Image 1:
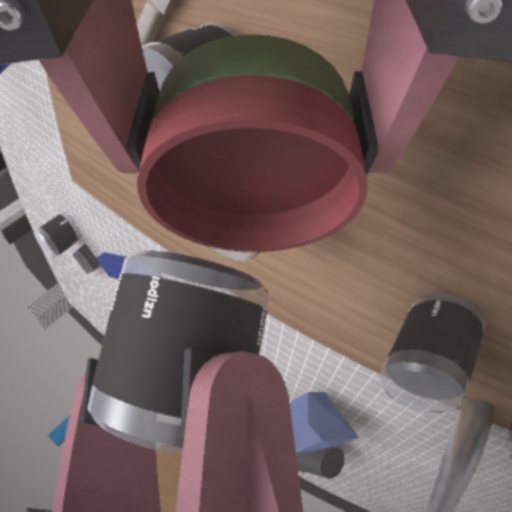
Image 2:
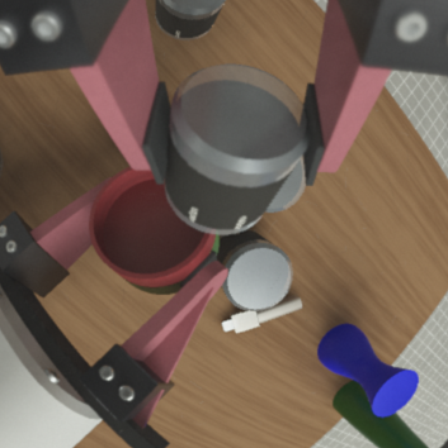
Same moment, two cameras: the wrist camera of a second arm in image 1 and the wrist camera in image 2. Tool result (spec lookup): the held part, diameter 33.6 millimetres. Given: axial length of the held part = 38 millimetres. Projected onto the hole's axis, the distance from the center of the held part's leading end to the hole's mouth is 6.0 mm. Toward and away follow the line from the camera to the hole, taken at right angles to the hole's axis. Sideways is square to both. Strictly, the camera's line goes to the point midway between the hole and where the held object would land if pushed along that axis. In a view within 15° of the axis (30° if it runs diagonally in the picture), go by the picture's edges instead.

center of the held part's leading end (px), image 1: (198, 272)
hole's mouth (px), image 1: (252, 202)
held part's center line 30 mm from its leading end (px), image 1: (170, 401)
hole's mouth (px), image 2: (148, 215)
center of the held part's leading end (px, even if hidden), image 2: (217, 187)
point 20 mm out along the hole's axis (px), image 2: (131, 184)
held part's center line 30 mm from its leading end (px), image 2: (238, 128)
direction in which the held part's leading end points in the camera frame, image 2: [-0.29, 0.55, 0.79]
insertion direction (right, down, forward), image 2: [-0.05, 0.56, 0.83]
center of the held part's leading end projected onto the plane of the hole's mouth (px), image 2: (218, 196)
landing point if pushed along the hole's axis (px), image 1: (200, 249)

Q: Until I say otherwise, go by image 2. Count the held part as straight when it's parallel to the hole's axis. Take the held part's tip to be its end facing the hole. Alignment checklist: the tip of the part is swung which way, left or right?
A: left

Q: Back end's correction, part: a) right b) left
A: b

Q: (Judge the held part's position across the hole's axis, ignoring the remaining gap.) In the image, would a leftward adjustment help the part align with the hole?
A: Yes

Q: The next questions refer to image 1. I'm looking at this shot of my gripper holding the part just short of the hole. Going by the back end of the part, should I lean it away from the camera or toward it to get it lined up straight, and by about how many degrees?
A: Toward the camera, 10°

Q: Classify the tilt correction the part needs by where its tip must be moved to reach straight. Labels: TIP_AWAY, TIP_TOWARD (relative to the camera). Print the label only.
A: TIP_AWAY
